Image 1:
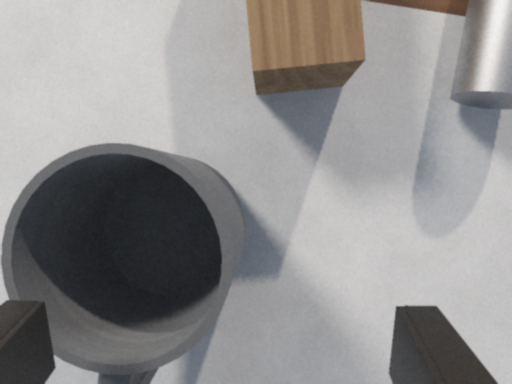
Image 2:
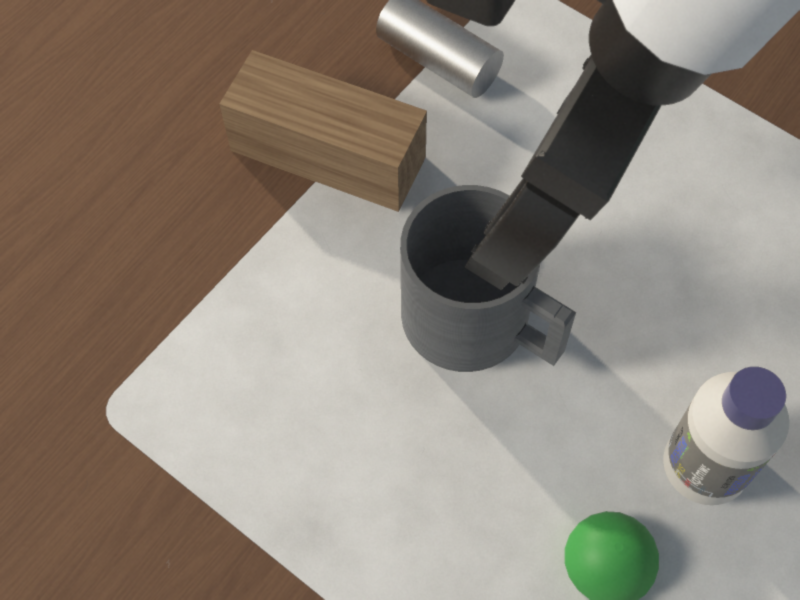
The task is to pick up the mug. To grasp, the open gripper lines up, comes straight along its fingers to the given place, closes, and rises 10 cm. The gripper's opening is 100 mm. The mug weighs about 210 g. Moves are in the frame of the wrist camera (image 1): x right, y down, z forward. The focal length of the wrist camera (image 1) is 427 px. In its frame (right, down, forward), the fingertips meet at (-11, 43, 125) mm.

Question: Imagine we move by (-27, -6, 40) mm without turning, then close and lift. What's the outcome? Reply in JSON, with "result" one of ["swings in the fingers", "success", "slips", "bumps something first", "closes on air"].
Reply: {"result": "success"}

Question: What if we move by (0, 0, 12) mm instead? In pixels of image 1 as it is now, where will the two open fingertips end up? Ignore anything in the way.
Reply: (69, 322) and (379, 326)

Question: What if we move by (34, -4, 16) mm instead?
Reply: (177, 305) and (480, 309)

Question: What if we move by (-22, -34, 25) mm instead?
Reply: (23, 216) and (306, 218)

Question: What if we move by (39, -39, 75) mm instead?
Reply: (209, 198) and (423, 199)

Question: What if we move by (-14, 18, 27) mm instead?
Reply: (48, 360) and (328, 365)

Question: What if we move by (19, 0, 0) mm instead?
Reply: (113, 334) and (455, 339)
